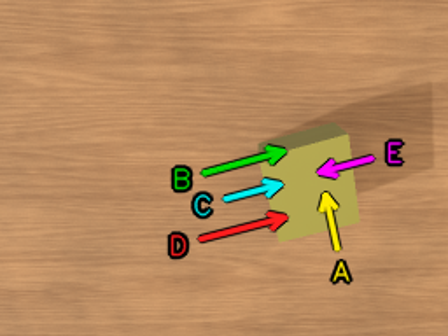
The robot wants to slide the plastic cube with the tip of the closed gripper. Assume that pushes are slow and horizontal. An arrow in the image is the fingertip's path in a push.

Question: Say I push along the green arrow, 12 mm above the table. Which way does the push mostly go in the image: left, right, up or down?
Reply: right

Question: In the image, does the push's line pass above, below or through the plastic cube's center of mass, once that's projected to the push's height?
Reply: Above it

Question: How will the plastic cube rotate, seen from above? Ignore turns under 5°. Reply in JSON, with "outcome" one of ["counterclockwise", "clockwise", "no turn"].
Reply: {"outcome": "clockwise"}
